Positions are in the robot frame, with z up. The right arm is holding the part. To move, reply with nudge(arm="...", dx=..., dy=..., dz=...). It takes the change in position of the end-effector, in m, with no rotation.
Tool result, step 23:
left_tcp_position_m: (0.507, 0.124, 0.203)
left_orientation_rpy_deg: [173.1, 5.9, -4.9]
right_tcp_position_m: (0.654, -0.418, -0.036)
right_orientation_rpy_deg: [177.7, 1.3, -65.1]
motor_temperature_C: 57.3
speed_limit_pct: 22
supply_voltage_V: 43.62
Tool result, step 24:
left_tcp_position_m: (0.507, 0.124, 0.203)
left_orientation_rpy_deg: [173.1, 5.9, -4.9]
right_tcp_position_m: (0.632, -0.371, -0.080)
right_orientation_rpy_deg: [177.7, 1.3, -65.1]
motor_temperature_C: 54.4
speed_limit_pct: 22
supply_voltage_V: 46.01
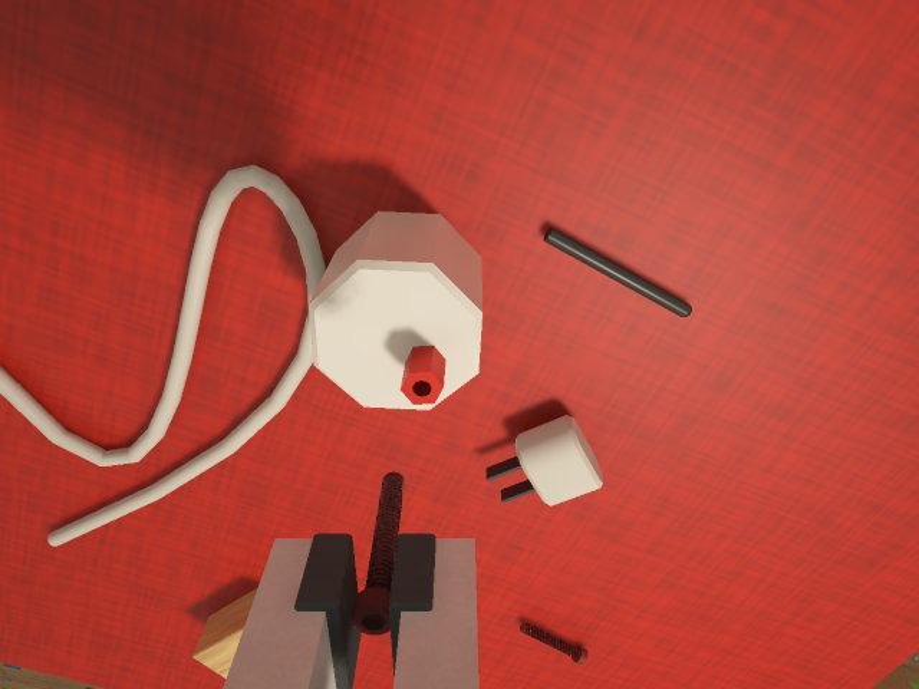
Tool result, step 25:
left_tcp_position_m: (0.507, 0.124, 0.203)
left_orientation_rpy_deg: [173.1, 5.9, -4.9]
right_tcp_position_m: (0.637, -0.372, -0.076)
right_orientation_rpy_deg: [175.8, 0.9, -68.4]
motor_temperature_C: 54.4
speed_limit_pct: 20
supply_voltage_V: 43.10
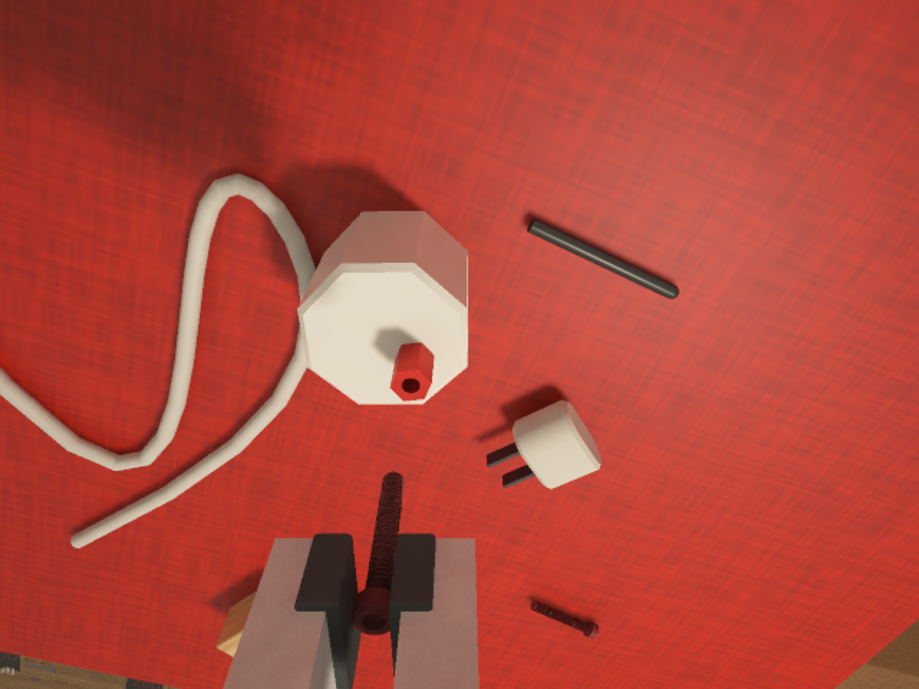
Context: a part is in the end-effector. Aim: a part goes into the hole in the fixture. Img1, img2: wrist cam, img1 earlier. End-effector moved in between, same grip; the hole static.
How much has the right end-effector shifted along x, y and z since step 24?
(0.005, -0.001, 0.004)
